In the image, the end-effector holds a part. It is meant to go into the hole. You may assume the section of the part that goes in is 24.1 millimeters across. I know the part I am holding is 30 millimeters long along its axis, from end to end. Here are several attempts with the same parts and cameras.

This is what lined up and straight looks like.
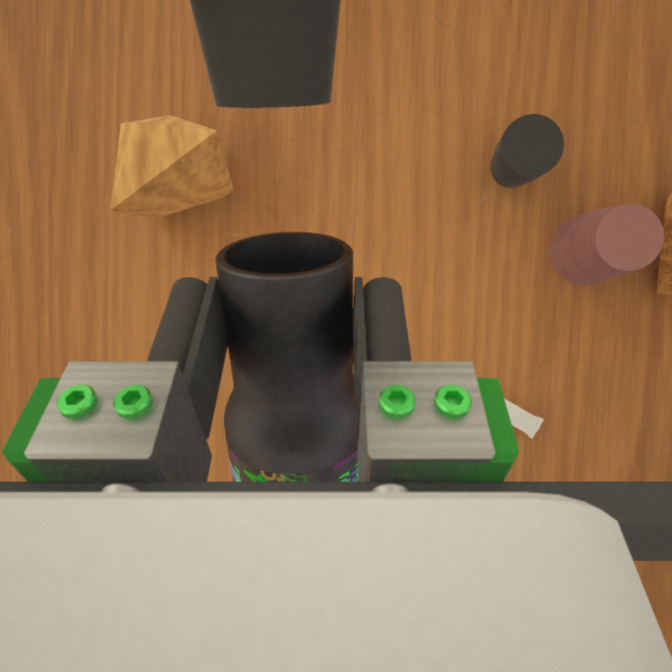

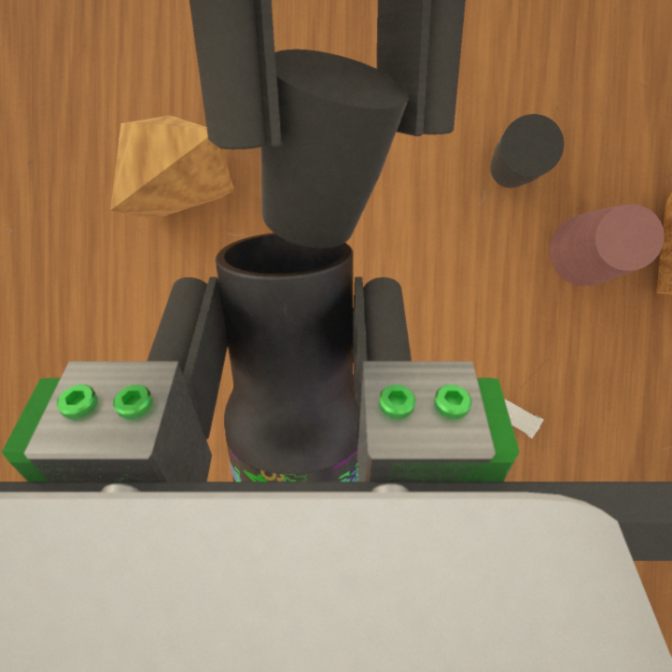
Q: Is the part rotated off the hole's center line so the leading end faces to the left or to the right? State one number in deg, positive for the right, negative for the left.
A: -13

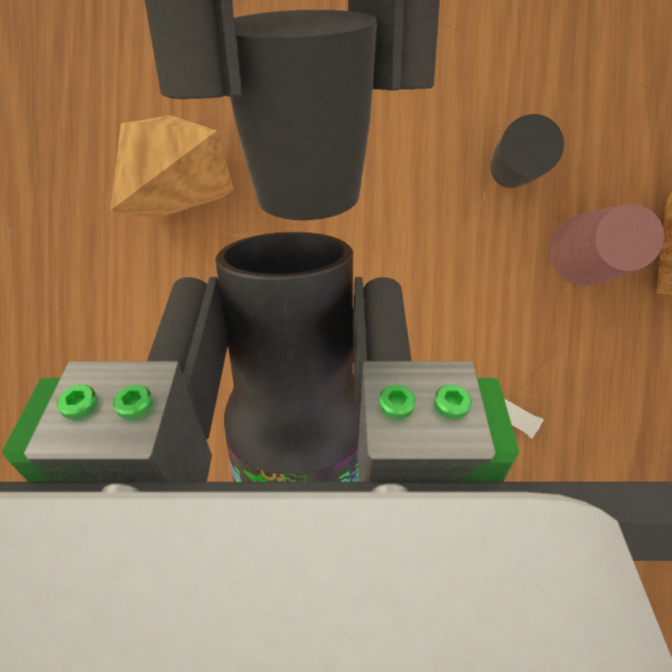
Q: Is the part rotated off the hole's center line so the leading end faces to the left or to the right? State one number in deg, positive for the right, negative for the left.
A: 2

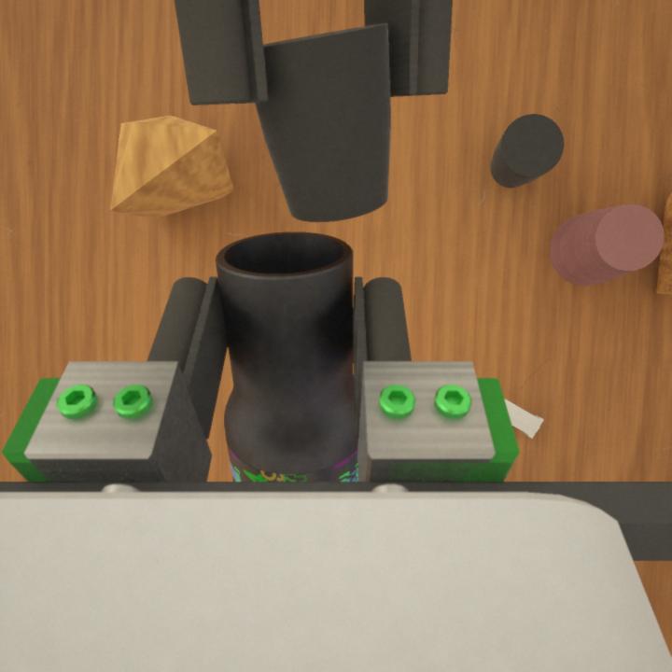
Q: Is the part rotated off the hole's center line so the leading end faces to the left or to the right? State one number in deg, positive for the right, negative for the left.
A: 8

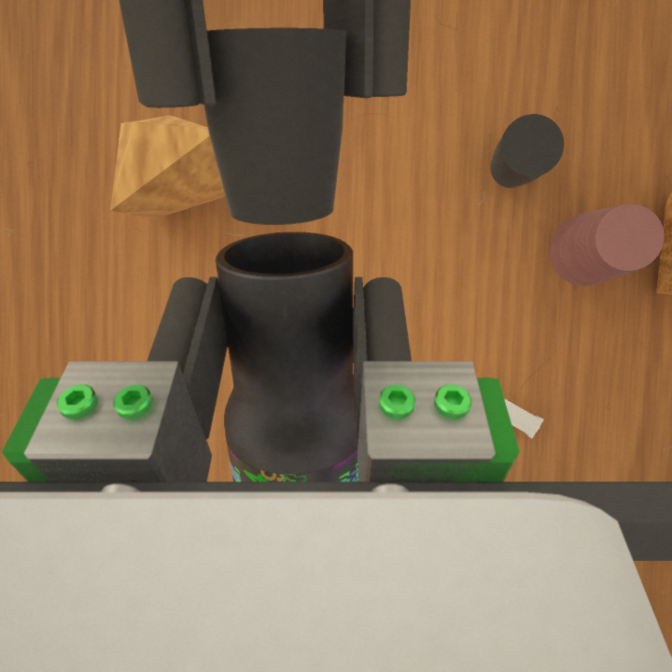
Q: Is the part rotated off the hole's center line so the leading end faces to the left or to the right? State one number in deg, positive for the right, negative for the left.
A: 0
